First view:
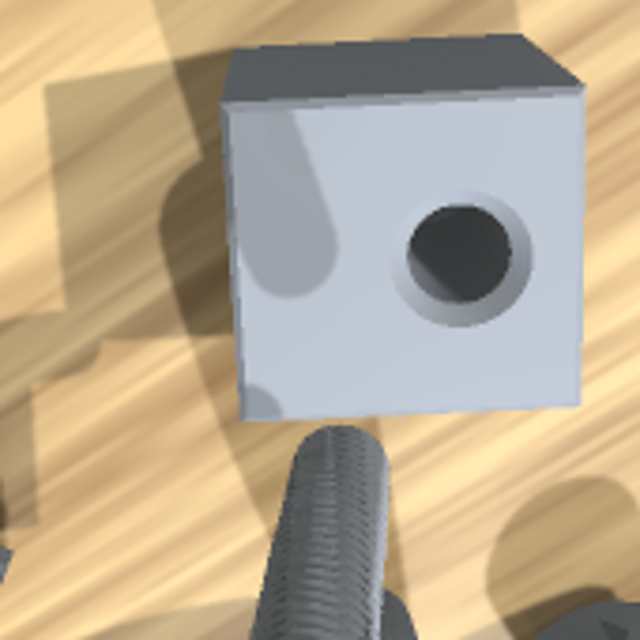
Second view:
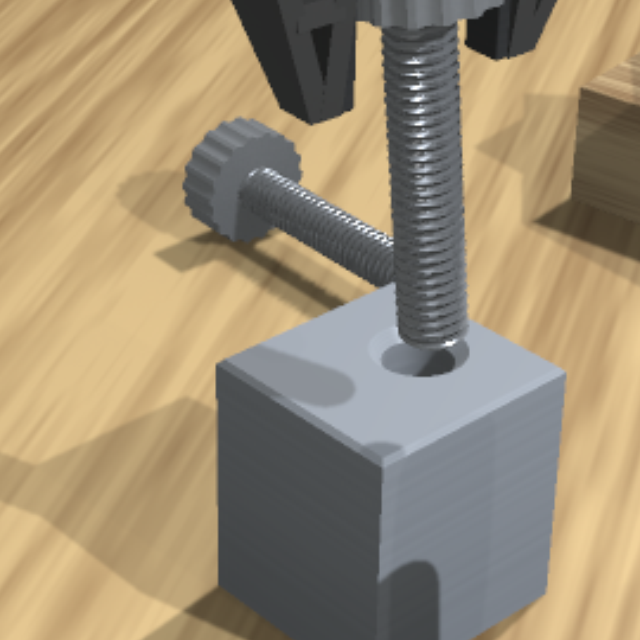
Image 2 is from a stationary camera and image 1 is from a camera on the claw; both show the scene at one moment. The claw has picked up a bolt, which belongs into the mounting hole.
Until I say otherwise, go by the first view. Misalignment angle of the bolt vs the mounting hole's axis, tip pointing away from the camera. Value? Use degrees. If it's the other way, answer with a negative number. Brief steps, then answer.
Tip at (341, 468)
30 mm back along its center line: (315, 630)
If it were straight, that would be at (356, 633)
The difference has a component of 9.9 px closer to the camera
At about 11.32 px/mm, that's 9.9 / 11.32 = 0.9 mm
Its back end leans asin(0.9 / 30) = 2° that way, so its tip points farther from the camera
Final answer: 2
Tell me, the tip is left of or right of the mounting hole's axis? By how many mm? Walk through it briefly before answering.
Tip at (341, 468), mounting hole at (461, 260)
Gap along the axis ≈ 16.1 mm
Pushed straight in, it lands at (335, 405)
Its miss has a component of 155.0 px left
Scale that way ≈ 9.26 px/mm
Offset = 155.0 / 9.26 = 16.7 mm
Final answer: 16.7 mm left
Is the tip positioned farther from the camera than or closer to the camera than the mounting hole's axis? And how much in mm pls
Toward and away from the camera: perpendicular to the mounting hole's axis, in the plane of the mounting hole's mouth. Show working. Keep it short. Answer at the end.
The first view: tip at (341, 468), mounting hole at (461, 260)
The second view: tip at (432, 331), mounting hole at (418, 349)
Let g be the gap along the axis, d the offset away from the first view's camera, and s the offset to the right in the first view
s ≈ -16.7 mm
In the first view it looks 14.4 mm out along the axis: 0.31 g + 0.93 d + 0.17 s = 14.4
In the second view it looks 2.6 mm out along the axis: 0.85 g - 0.29 d + 0.44 s = 2.6
Solving: g = 16.2 mm, d = 13.1 mm
Final answer: 13.1 mm farther
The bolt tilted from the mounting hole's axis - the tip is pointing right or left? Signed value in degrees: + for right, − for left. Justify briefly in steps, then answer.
Tip at (341, 468)
30 mm back along its center line: (315, 630)
If it were straight, that would be at (356, 633)
The difference has a component of 38.6 px left
At about 12.75 px/mm, that's 38.6 / 12.75 = 3.0 mm
Its back end leans asin(3.0 / 30) = 6° that way, so its tip points right
Final answer: 6
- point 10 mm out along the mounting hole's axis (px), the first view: (473, 288)
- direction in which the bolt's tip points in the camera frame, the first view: [0.11, -0.29, 0.95]
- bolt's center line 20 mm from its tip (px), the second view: (427, 207)
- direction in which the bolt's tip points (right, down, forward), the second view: [0.08, 0.82, 0.57]
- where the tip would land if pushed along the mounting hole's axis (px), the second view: (427, 428)
